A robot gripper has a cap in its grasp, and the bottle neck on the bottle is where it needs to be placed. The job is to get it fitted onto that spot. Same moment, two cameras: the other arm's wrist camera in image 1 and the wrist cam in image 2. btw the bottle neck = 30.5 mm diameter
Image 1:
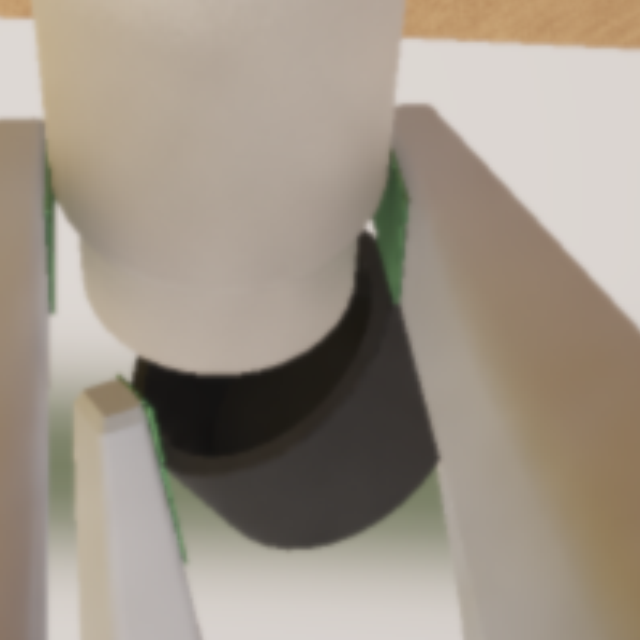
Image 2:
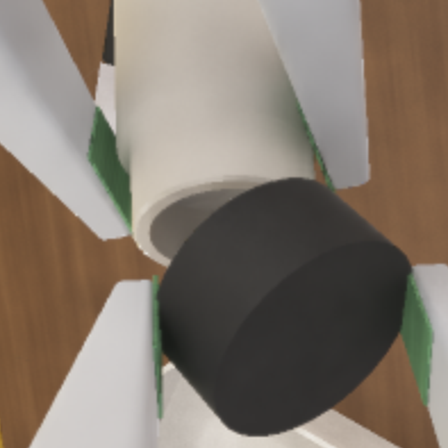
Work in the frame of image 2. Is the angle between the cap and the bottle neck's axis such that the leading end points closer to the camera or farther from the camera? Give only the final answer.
farther

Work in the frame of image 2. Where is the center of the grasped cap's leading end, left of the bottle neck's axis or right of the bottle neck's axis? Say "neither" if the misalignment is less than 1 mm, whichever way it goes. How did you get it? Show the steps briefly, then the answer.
Leading end at [250, 276], bottle neck at [225, 231]
Gap along the axis ≈ 10.3 mm
Pushed straight on, it lands at [246, 221]
Its miss has a component of 21.6 px right
Scale that way ≈ 6.21 px/mm
Offset = 21.6 / 6.21 = 3.5 mm
So: right

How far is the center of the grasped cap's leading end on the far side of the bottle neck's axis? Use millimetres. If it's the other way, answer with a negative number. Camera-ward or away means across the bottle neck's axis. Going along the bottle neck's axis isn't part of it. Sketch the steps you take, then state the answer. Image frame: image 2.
Image 2: leading end at [250, 276], bottle neck at [225, 231]
Image 1: leading end at [253, 338], bottle neck at [217, 270]
Let g be the gap along the axis, d the offset away from image 2's camera, and s the offset to the right in image 2
s ≈ 3.5 mm
In image 2 it looks 7.3 mm out along the axis: 0.85 g + 0.52 d - 0.01 s = 7.3
In image 1 it looks 7.8 mm out along the axis: 0.67 g - 0.7 d - 0.27 s = 7.8
Solving: g = 10.3 mm, d = -2.7 mm
So: -2.7
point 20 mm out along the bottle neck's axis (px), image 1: [217, 380]
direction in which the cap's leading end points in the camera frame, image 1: [-0.62, -0.59, -0.53]
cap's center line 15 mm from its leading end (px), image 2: [308, 334]
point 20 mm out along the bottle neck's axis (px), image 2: [233, 341]
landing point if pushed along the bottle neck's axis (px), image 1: [255, 279]
